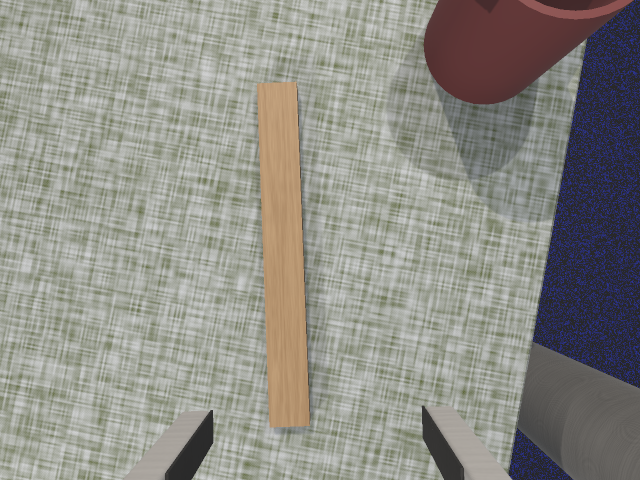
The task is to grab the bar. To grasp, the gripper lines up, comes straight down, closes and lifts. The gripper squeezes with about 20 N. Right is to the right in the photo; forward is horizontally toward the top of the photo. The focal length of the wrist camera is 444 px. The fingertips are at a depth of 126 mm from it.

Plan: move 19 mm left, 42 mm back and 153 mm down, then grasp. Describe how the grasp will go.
It's held firmly, and lifts cleanly.
